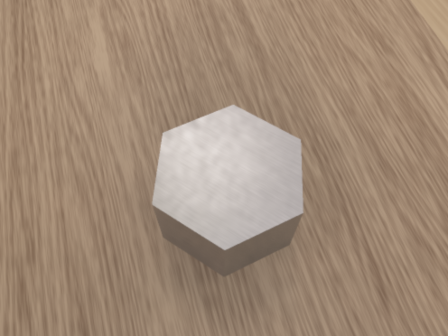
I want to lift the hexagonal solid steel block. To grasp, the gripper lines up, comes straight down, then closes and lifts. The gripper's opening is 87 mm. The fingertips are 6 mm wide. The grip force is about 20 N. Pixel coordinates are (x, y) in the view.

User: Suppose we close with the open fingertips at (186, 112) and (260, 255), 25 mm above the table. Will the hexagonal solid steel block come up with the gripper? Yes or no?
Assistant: Yes
